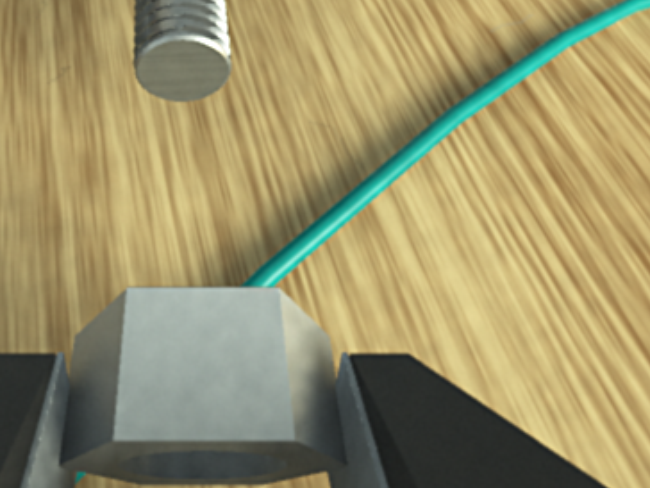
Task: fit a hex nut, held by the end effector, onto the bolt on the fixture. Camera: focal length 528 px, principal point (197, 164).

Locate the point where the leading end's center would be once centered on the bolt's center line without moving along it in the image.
(194, 335)
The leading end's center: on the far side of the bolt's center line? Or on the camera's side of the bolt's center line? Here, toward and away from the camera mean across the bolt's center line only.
Camera's side
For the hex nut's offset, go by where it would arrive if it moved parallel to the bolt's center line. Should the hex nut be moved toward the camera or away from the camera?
away from the camera
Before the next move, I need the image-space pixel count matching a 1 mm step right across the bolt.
6.3
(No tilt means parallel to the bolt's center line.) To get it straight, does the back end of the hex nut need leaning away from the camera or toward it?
Away from the camera
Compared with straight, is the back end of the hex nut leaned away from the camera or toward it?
Toward the camera
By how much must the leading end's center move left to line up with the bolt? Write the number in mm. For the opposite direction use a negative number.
0.9
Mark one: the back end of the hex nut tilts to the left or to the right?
left
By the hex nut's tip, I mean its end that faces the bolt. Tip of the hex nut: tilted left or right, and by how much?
Right by 3°
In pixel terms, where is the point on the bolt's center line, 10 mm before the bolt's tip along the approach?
(185, 124)
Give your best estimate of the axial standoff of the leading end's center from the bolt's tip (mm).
40.8 mm
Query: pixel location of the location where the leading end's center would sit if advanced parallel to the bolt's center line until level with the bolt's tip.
(188, 69)
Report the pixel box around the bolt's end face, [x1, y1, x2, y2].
[137, 39, 228, 101]
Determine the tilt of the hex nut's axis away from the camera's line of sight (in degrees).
70 deg
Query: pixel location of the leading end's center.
(202, 333)
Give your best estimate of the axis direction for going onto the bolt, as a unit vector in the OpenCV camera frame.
[-0.05, -0.85, 0.53]
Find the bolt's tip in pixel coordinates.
(183, 73)
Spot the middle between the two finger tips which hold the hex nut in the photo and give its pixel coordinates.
(202, 403)
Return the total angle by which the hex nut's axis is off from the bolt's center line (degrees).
7 deg
